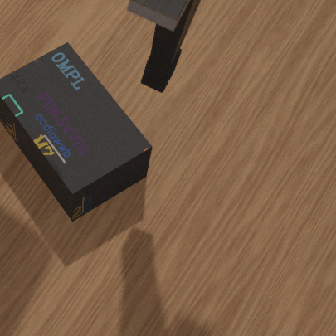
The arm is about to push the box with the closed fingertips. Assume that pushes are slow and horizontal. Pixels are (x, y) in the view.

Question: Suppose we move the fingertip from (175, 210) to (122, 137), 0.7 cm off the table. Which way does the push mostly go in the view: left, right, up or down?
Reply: up

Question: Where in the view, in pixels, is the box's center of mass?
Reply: (70, 130)

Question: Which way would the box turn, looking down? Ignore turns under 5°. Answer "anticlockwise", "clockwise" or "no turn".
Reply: anticlockwise
